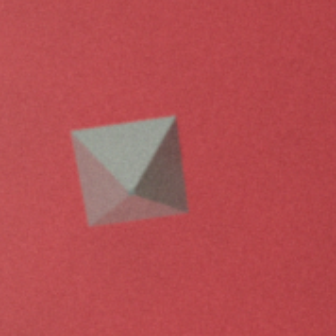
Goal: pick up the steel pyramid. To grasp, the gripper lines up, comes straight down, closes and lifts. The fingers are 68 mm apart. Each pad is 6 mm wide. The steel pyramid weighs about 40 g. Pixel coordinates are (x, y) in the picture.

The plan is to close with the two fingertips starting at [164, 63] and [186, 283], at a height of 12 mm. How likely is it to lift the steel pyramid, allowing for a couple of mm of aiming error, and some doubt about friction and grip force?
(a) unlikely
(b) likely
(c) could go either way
a
